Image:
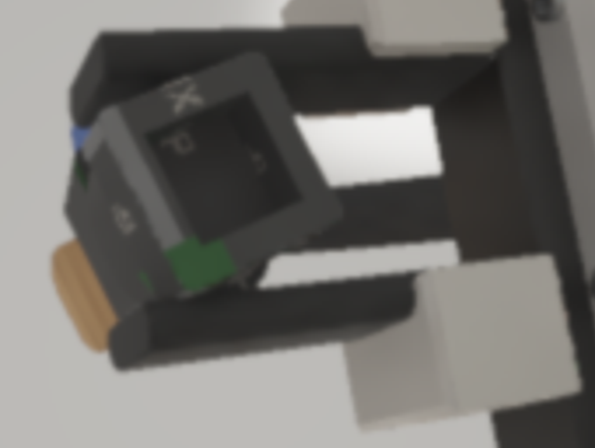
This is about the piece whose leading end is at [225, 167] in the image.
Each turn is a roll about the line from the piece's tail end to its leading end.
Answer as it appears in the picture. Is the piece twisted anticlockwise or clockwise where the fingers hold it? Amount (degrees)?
anticlockwise, 18 degrees
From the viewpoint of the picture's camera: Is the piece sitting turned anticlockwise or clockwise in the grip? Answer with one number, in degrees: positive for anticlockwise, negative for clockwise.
18
